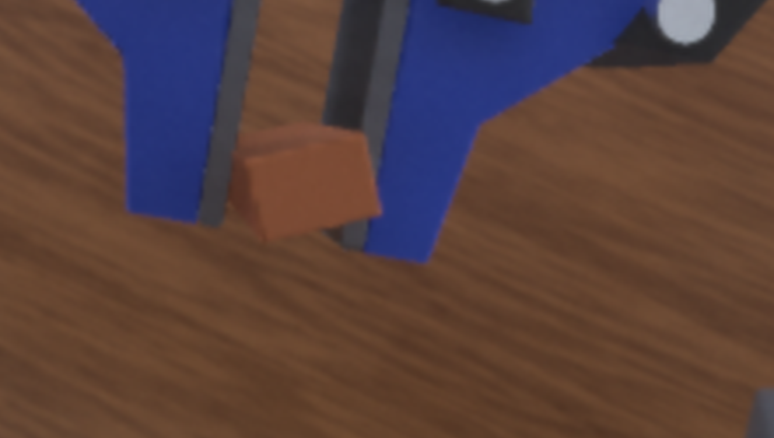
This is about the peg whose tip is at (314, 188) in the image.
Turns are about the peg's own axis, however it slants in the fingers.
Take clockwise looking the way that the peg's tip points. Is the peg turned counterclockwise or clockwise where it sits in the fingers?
Clockwise
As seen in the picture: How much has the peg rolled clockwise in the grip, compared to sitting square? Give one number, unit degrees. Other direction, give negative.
-23
